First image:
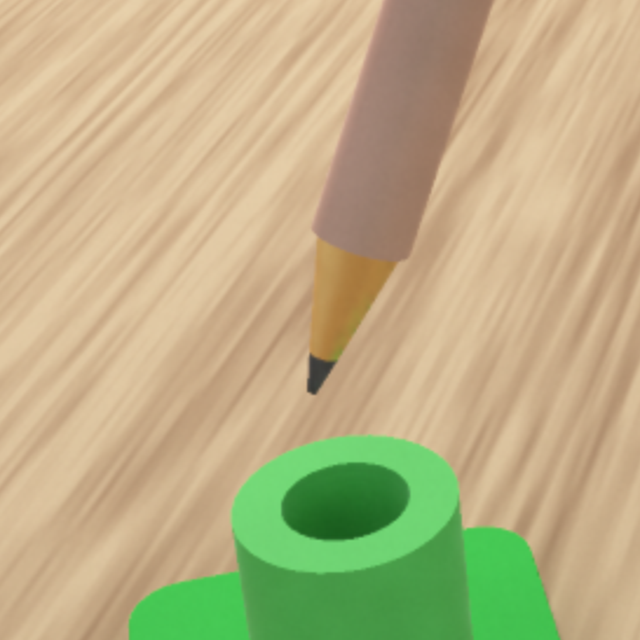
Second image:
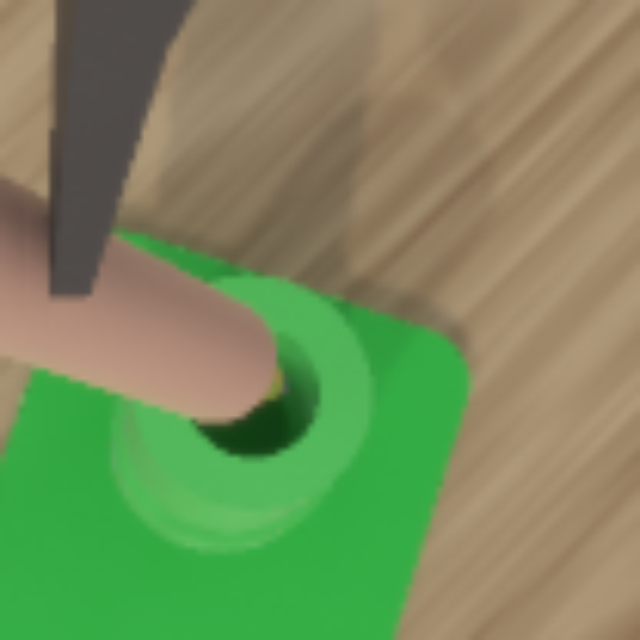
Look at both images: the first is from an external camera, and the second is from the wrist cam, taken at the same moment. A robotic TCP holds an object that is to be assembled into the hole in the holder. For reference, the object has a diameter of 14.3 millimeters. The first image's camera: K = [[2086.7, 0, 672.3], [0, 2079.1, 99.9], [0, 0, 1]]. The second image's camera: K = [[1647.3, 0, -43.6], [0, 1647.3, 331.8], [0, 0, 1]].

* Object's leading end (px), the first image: (311, 392)
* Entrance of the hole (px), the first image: (345, 500)
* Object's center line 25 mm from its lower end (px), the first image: (364, 228)
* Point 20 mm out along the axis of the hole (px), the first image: (330, 383)
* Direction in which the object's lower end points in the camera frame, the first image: [-0.32, 0.93, 0.17]
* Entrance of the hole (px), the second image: (251, 390)
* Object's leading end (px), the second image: (282, 388)
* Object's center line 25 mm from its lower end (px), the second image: (210, 357)
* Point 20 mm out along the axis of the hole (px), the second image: (268, 364)
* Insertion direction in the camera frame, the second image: [0.07, 0.20, 0.98]
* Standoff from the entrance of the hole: 18 mm
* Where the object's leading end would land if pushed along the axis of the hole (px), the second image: (266, 410)
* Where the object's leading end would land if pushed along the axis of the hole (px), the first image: (325, 496)
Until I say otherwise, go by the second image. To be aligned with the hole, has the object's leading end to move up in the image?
Yes
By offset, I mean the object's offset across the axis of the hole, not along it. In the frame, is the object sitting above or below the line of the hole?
Below
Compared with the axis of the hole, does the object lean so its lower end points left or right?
Right
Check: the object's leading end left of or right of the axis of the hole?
Right
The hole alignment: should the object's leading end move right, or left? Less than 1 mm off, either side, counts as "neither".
Left
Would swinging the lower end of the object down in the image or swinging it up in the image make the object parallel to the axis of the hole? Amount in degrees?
0°
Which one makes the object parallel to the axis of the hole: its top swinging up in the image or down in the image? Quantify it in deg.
0°
